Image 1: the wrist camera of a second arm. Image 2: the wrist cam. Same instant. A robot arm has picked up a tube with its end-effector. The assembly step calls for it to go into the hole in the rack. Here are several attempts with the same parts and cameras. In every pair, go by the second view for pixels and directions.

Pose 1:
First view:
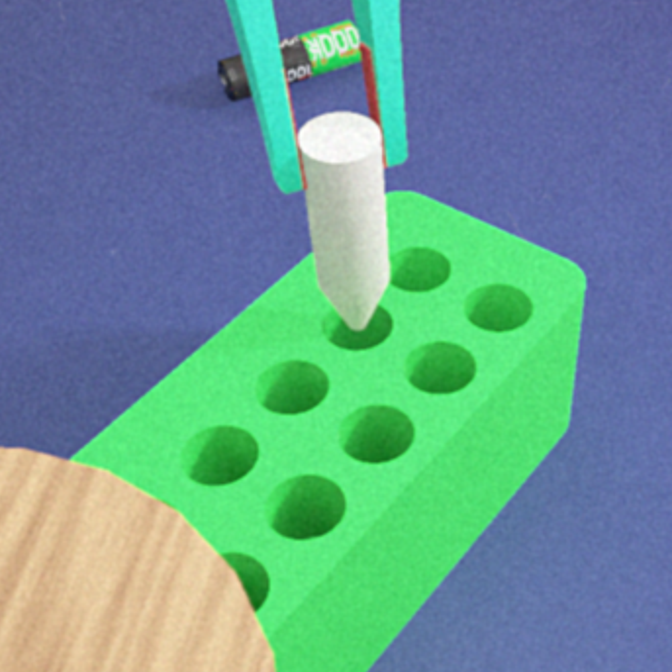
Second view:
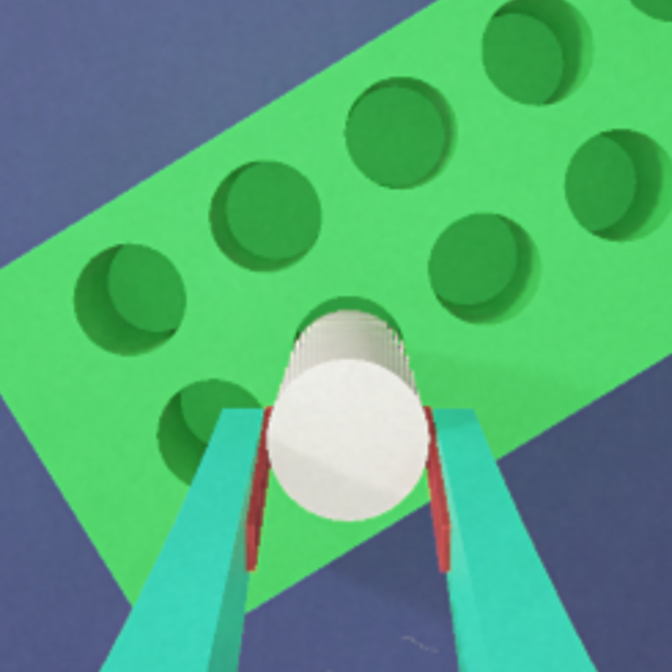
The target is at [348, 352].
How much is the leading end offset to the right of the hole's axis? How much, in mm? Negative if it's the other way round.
0.1
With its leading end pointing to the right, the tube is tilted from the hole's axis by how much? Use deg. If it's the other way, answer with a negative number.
0
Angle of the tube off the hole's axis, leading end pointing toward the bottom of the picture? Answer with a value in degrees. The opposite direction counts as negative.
1
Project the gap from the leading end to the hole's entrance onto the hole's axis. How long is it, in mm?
0.5 mm

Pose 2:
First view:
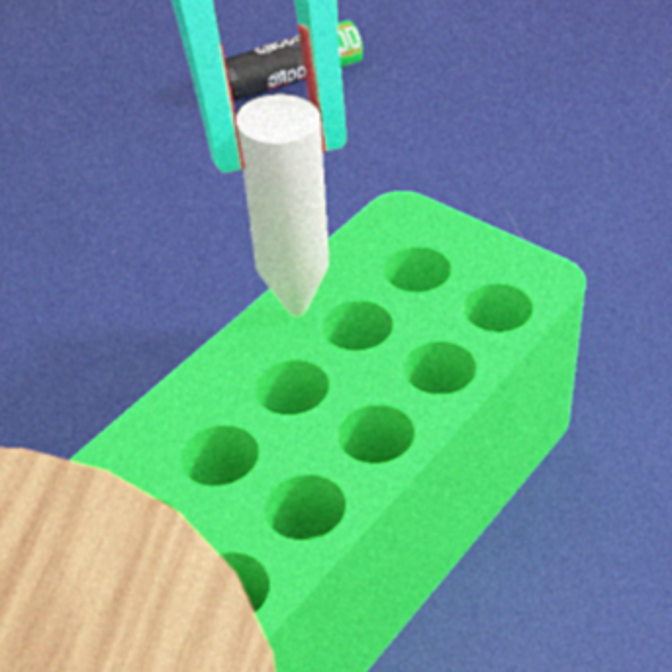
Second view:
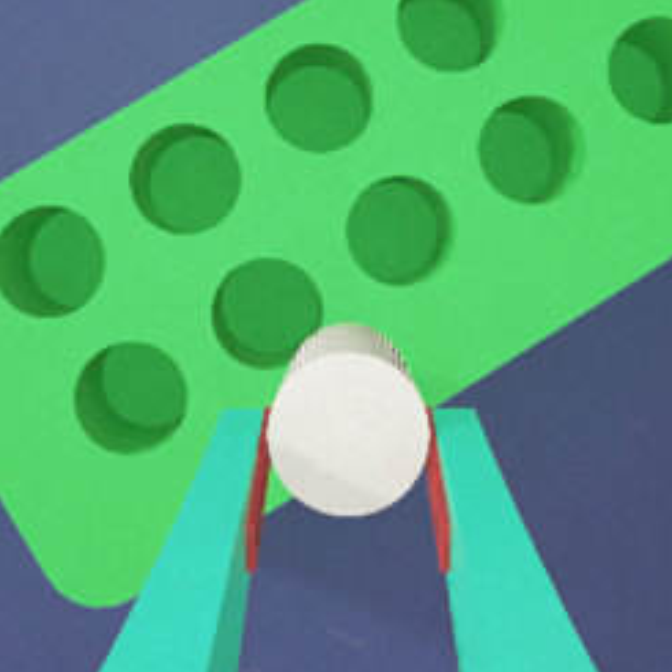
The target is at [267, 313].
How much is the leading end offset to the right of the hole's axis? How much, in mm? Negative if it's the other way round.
11.4
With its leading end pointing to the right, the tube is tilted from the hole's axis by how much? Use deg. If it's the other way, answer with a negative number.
3
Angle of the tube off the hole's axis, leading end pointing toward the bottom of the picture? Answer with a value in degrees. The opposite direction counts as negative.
0
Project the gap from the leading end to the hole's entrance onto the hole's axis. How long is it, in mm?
2.1 mm
